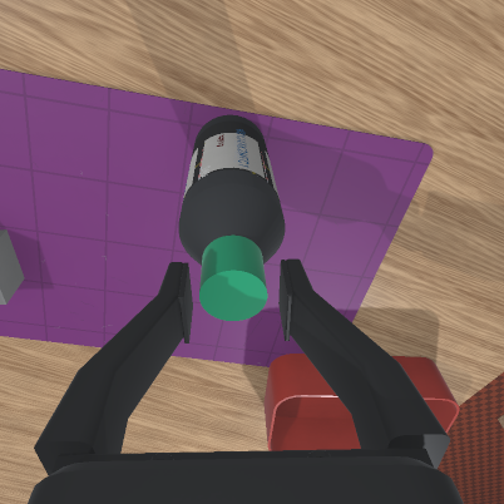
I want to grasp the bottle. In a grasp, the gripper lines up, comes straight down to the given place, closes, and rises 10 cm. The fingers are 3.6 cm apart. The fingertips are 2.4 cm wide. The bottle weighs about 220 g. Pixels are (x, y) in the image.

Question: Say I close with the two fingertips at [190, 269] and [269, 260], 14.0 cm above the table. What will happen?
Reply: It's held firmly, and lifts cleanly.
